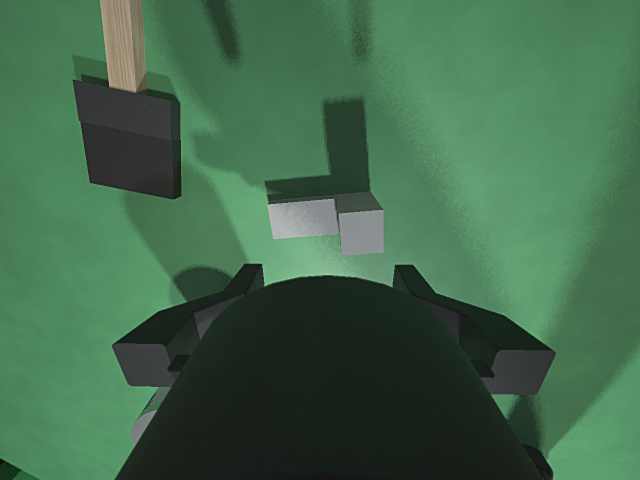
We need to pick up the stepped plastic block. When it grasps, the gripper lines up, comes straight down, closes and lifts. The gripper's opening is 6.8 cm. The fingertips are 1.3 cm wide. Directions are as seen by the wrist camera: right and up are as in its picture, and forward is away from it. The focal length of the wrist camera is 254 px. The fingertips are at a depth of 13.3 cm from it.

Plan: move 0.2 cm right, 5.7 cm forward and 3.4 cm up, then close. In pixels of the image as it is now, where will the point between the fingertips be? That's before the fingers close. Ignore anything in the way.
(327, 219)

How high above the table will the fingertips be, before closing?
2.6 cm

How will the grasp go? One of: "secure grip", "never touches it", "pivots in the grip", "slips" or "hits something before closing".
hits something before closing
